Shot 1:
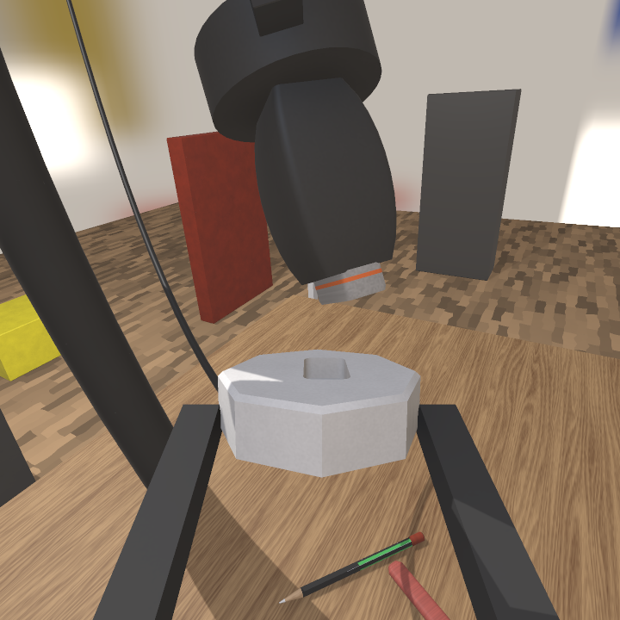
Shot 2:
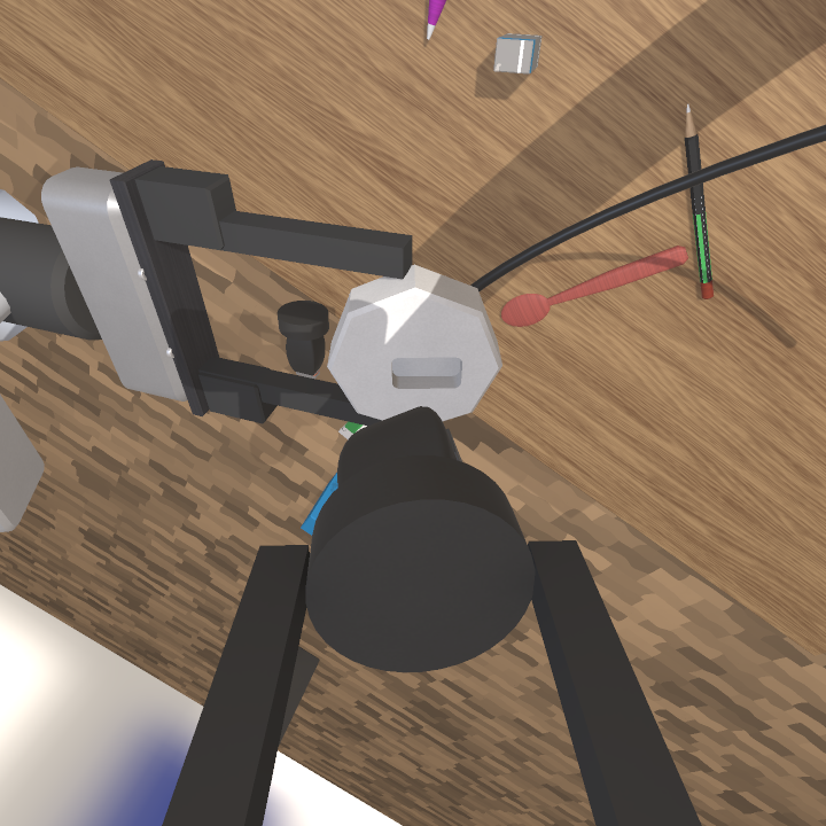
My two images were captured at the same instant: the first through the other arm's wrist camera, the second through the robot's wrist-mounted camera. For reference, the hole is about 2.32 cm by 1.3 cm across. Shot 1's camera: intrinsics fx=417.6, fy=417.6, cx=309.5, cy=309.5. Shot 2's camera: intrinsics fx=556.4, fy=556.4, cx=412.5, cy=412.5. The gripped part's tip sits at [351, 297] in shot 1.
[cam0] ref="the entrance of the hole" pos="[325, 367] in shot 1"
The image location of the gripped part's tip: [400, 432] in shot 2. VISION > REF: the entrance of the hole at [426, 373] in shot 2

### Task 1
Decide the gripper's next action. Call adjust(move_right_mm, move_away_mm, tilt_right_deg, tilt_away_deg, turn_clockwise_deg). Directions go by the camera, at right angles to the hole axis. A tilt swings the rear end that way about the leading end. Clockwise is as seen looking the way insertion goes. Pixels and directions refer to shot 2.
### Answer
adjust(8.9, -6.3, -5, 16, 20)

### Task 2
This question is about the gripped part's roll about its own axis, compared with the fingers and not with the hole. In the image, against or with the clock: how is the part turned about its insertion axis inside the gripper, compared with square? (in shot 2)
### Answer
against the clock

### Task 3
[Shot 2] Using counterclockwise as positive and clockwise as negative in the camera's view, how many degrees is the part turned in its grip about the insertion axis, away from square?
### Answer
+21°

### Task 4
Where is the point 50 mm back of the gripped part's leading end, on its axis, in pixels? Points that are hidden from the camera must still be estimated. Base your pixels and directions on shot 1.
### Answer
[300, 113]

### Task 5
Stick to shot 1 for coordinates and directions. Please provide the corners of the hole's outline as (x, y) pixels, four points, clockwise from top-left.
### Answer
[304, 357], [344, 357], [351, 379], [303, 379]

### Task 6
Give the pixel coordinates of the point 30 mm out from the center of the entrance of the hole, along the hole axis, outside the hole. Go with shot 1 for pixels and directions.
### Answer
[326, 265]

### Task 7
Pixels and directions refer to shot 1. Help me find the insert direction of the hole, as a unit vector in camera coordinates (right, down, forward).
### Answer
[0.00, 0.99, 0.13]

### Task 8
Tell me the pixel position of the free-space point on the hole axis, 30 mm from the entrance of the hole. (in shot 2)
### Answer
[429, 436]

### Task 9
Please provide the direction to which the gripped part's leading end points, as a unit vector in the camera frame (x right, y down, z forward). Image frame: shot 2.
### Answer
[-0.08, -0.43, 0.90]

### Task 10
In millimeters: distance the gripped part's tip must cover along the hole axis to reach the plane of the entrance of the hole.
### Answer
21.7 mm

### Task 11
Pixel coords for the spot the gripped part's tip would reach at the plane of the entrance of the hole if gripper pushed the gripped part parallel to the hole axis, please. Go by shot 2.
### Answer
[400, 388]

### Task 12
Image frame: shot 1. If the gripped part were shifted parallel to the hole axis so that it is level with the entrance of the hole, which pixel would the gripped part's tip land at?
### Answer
[350, 376]

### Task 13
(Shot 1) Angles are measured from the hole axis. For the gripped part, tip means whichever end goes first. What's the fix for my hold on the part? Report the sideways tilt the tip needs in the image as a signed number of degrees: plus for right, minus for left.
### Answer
-16°
